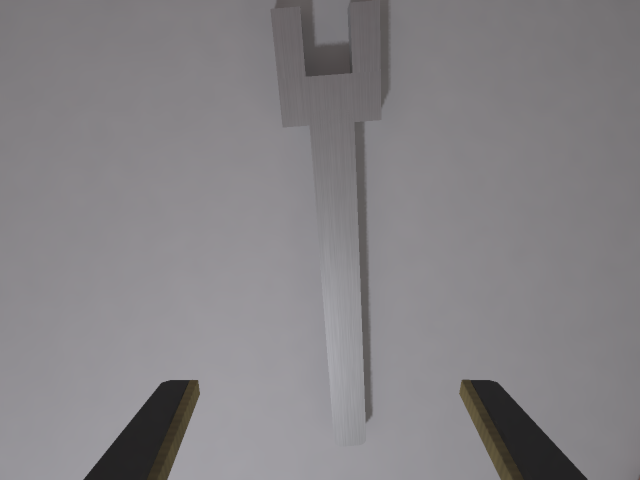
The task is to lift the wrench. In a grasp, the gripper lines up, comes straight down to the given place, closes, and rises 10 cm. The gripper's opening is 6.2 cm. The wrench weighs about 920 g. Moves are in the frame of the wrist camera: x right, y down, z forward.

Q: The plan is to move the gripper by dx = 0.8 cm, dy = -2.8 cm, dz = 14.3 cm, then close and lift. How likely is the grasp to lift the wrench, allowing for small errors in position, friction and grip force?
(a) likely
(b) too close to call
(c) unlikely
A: b

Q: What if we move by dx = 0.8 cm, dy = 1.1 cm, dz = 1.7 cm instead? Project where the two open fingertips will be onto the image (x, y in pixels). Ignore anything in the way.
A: (248, 402) and (467, 401)

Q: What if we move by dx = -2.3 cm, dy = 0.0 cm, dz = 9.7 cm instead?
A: (216, 310) and (342, 310)
